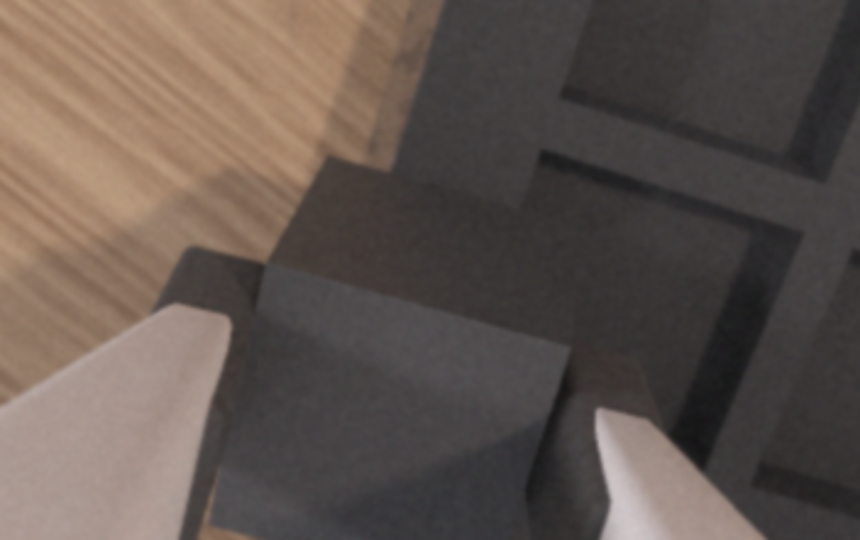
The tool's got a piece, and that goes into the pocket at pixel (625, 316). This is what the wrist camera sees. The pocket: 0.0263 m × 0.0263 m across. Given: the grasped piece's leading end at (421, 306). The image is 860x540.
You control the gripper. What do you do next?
Swing the piece's rear end 4° right and 3° toward the camera, pivoting on its leading end. Roll it 3° clockwise, as seen from its rear end. Move the piece 19.3 mm right and 3.9 mm away from the camera. Then slide it straight in.

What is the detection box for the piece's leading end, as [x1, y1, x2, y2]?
[273, 154, 580, 448]

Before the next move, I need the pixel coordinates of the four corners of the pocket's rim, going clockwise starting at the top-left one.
(541, 148), (804, 232), (703, 472), (454, 396)

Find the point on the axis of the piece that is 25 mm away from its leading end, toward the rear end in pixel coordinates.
(386, 423)

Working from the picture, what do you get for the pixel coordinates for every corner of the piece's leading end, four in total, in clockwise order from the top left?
(327, 154), (580, 225), (509, 448), (273, 382)

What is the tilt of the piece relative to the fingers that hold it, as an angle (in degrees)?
7°

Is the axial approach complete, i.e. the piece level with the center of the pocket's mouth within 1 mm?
No

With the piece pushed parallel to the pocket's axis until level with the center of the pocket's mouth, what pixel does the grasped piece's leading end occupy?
(423, 291)

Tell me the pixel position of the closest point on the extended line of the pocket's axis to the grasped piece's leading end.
(629, 332)
